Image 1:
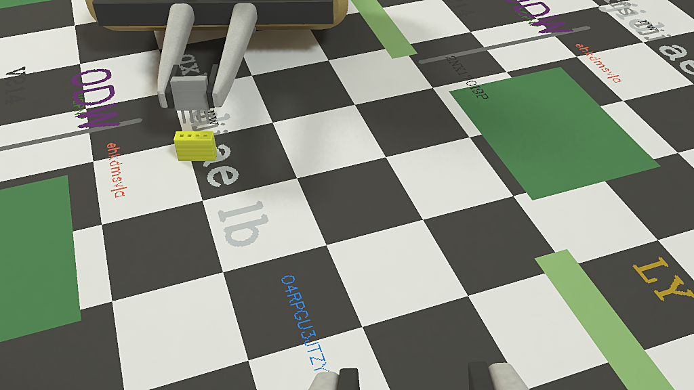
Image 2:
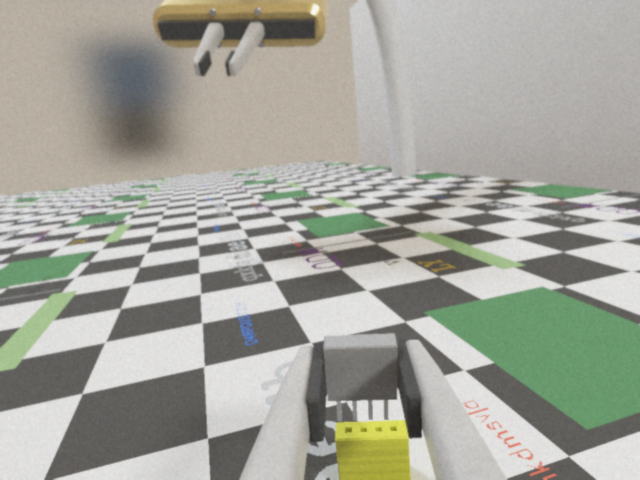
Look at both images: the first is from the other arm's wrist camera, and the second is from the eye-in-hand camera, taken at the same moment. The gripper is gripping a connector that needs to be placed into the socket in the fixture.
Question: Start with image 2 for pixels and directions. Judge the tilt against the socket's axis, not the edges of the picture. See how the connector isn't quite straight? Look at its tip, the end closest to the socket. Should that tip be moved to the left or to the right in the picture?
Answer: Right
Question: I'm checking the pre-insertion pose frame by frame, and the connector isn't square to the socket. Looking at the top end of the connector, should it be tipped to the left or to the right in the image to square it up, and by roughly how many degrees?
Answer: To the left, about 2°
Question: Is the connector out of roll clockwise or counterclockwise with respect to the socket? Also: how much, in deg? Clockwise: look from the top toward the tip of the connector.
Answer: 0°
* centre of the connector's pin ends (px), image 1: (196, 122)
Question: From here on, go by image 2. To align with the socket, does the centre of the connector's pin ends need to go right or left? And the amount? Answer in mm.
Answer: right, 1.7 mm
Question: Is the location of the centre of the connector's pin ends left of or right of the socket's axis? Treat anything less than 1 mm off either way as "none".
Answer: left
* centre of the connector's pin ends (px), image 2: (362, 418)
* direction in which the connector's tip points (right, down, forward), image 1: [0.04, 0.82, 0.57]
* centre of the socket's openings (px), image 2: (370, 428)
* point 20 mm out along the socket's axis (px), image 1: (186, 98)
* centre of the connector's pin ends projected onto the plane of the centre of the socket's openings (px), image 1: (198, 131)
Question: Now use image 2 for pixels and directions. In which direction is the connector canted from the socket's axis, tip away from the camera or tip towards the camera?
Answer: away
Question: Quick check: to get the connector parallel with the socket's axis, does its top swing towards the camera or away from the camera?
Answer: away
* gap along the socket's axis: 5.0 mm
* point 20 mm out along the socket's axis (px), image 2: (365, 352)
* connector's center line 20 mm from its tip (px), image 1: (189, 81)
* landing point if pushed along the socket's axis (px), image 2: (364, 437)
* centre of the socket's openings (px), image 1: (193, 135)
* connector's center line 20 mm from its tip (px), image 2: (359, 346)
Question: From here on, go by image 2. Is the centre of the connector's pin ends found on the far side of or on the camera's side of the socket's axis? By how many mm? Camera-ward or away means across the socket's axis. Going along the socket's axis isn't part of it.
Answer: camera's side, 2.7 mm
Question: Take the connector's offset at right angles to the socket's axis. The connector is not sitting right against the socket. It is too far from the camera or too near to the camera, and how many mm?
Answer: Too near to the camera, by 2.7 mm.
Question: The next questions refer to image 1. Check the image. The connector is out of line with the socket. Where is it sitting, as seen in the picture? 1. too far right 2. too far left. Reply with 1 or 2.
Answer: 1
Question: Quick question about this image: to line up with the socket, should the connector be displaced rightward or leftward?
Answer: It should be displaced leftward.
